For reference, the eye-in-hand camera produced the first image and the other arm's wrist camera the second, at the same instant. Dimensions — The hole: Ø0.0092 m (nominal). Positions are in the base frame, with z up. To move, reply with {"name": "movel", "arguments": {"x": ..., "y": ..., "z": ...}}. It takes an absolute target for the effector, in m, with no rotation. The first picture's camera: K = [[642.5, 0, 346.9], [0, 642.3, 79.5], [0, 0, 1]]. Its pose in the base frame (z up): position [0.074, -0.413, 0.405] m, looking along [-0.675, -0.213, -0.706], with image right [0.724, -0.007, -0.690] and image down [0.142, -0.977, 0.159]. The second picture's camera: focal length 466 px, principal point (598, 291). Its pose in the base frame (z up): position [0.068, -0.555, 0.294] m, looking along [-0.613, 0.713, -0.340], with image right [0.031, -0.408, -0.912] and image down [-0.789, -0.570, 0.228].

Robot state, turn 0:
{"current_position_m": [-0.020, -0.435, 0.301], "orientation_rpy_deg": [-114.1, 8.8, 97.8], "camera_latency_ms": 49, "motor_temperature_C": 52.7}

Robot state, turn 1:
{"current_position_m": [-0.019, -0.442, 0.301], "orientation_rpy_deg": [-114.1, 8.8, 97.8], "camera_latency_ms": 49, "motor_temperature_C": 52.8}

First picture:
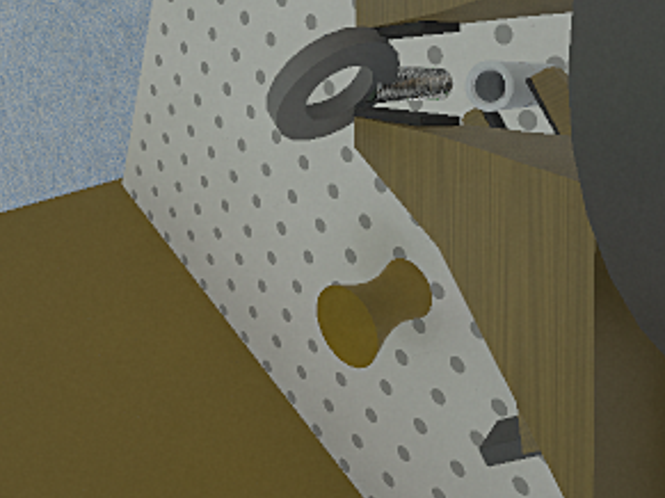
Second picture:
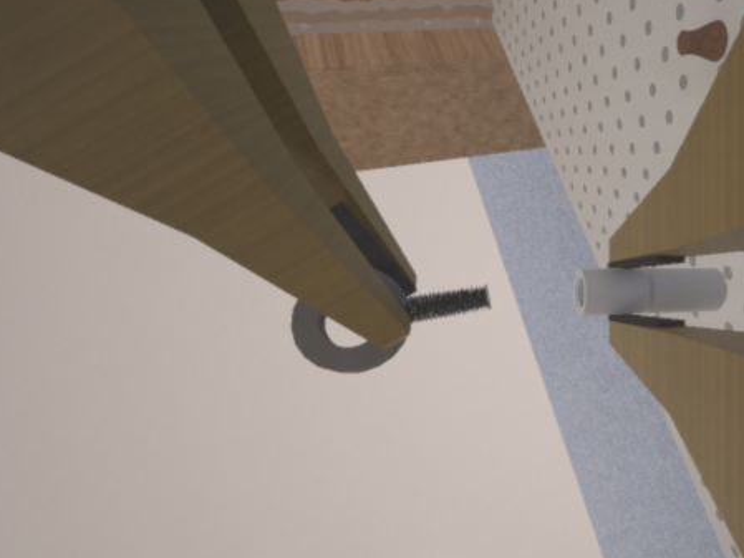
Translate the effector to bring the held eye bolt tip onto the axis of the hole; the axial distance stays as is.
{"name": "movel", "arguments": {"x": -0.018, "y": -0.443, "z": 0.301}}

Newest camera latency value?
49 ms

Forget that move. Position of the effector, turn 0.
[-0.020, -0.435, 0.301]

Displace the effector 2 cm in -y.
{"name": "movel", "arguments": {"x": -0.019, "y": -0.462, "z": 0.301}}
